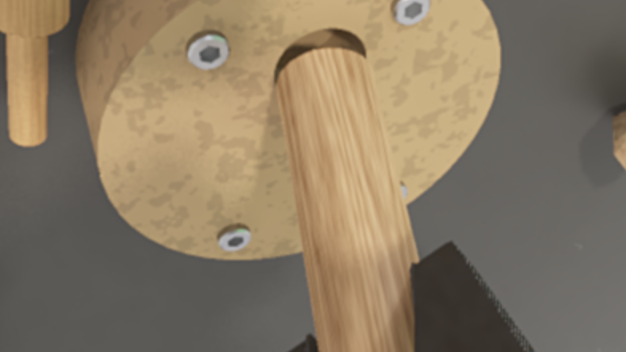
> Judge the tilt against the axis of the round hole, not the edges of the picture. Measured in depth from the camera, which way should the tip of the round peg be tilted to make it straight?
Away from the camera
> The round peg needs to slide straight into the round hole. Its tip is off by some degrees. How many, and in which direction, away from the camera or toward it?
2 degrees, toward the camera.
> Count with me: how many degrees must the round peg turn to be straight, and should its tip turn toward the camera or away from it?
2 degrees, away from the camera.
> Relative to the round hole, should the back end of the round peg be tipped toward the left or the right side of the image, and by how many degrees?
Toward the right side, 12 degrees
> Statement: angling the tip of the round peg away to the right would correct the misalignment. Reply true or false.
false
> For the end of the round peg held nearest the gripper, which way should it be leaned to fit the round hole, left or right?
right
